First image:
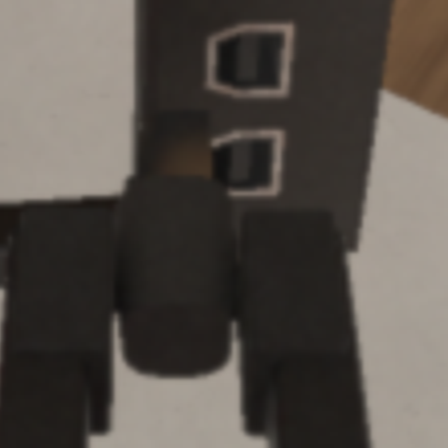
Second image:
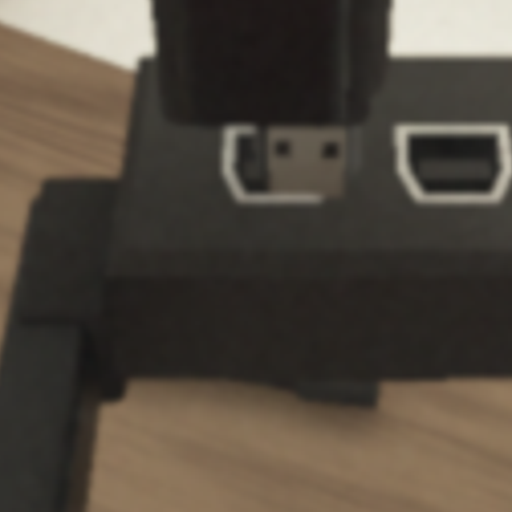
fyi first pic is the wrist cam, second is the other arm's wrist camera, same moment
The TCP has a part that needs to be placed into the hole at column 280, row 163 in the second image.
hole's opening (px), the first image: (249, 60)
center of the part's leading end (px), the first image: (173, 136)
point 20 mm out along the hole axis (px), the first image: (275, 179)
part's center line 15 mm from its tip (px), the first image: (175, 235)
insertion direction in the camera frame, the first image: [-0.08, -0.65, 0.75]
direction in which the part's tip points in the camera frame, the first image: [0.00, -0.67, 0.74]
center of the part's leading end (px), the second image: (307, 161)
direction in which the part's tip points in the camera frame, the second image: [-0.02, 0.65, 0.76]
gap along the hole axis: 9.5 mm
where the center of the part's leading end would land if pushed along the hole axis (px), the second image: (309, 243)
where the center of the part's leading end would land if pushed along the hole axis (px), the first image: (165, 82)

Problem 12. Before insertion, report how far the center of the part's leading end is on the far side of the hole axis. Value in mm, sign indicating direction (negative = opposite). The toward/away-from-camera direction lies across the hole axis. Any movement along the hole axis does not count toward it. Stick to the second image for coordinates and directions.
-9.4

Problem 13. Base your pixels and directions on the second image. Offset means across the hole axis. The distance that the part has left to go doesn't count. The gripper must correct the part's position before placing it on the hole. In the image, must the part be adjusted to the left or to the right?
To the left

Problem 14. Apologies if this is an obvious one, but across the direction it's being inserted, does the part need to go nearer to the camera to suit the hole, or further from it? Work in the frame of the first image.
nearer

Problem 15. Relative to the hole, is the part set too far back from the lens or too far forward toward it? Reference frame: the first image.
Too far back from the lens, 0.9 mm.
